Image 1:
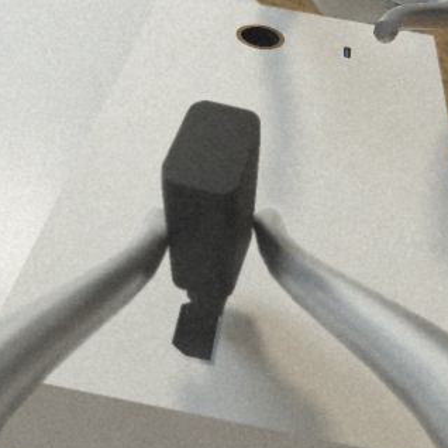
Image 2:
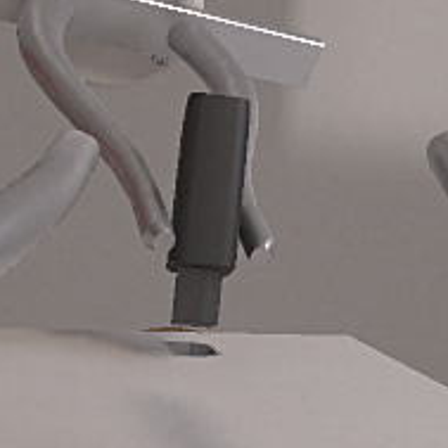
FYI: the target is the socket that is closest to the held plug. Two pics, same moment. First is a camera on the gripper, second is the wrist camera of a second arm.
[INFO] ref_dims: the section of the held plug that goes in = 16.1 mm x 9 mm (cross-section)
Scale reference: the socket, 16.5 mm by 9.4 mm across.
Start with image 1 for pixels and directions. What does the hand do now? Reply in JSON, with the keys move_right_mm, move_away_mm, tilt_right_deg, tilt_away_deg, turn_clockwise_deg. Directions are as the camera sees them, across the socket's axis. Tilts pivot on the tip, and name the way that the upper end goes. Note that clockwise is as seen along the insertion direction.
{"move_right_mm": -2.2, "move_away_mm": -8.7, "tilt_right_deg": 5, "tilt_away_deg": 11, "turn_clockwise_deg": -8}
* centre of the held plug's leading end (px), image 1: [213, 282]
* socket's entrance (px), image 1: [196, 327]
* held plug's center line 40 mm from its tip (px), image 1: [212, 173]
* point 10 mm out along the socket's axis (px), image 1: [200, 300]
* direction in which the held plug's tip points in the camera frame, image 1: [0.00, 0.56, 0.83]
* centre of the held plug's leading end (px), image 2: [193, 324]
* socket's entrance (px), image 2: [192, 349]
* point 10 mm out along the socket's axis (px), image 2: [195, 303]
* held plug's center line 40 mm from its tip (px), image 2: [213, 141]
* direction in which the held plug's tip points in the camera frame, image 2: [-0.09, 0.97, -0.21]
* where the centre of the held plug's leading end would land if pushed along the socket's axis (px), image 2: [191, 356]
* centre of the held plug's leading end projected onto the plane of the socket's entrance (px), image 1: [210, 300]
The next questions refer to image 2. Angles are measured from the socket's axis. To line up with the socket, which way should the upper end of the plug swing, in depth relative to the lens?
Toward the lens
